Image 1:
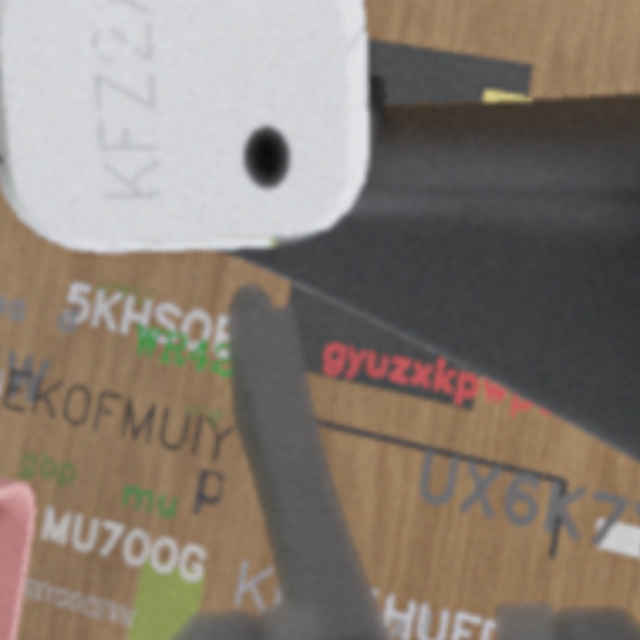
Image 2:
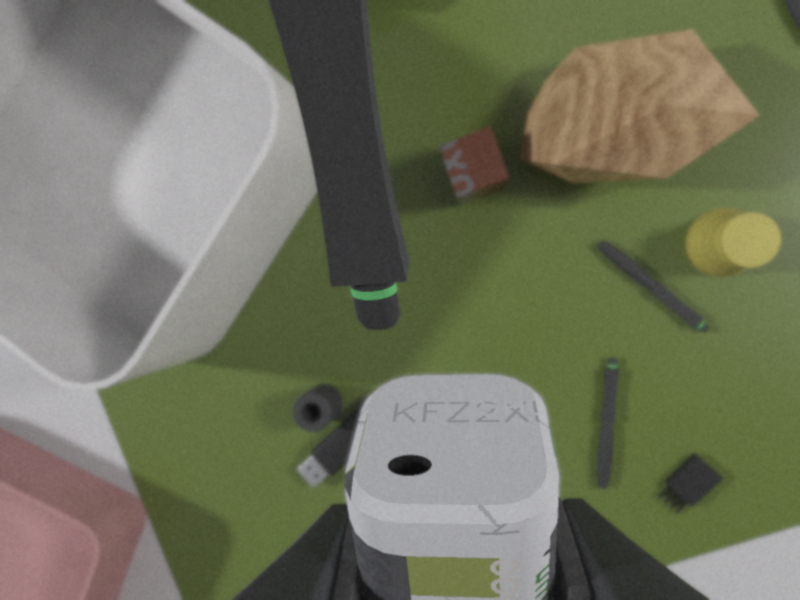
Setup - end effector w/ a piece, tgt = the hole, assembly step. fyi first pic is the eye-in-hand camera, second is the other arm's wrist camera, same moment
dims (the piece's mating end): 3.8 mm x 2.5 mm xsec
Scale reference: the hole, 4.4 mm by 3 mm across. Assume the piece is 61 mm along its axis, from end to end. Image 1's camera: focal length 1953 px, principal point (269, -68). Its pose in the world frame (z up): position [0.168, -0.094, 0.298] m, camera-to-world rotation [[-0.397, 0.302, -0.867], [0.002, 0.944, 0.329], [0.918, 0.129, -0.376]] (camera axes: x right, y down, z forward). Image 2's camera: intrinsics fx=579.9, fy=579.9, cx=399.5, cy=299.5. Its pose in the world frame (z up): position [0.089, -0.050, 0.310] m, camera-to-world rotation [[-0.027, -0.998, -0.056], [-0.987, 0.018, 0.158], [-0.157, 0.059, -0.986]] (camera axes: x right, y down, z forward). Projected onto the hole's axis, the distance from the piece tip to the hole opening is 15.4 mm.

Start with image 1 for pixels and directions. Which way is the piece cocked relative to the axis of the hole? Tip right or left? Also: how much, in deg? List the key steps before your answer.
Tip at (249, 308)
20 mm back along its center line: (309, 546)
If it were straight, that would be at (244, 540)
The difference has a component of 65.5 px right
At about 22.7 px/mm, that's 65.5 / 22.7 = 2.9 mm
Its tail end leans asin(2.9 / 20) = 8° that way, so its tip points left
Answer: Left, 8°

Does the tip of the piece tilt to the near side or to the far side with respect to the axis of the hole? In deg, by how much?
Near side, 1°

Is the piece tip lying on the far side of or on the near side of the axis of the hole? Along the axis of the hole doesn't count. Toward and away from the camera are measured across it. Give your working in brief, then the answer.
Image 1: tip at (249, 308), hole at (267, 157)
Image 2: tip at (380, 323), hole at (409, 465)
Let g be the gap along the axis, d the offset away from image 1's camera, and s the offset to the right in image 1
s ≈ -0.9 mm
In image 1 it looks 8.0 mm out along the axis: 0.43 g + 0.9 d + 0.01 s = 8.0
In image 2 it looks 12.2 mm out along the axis: 0.74 g + 0.14 d - 0.66 s = 12.2
Solving: g = 15.4 mm, d = 1.5 mm
Answer: Far side

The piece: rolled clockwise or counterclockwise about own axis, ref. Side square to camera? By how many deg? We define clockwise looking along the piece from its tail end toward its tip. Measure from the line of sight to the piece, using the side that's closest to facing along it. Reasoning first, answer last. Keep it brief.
Across its tip, its midline runs from (231, 310) to (266, 306)
Square to the camera, that would run from (232, 312) to (266, 303)
So it's rolled about 9° clockwise
Answer: Clockwise, 9°

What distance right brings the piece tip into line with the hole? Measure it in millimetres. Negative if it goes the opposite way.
0.9

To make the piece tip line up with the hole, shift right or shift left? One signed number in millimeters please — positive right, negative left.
0.9
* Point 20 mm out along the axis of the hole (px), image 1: (266, 328)
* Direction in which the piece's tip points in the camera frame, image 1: [-0.14, -0.35, 0.93]
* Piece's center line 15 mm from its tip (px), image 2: (349, 161)
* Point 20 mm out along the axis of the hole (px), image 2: (390, 279)
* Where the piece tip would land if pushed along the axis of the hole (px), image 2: (395, 458)
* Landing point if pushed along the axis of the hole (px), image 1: (252, 179)
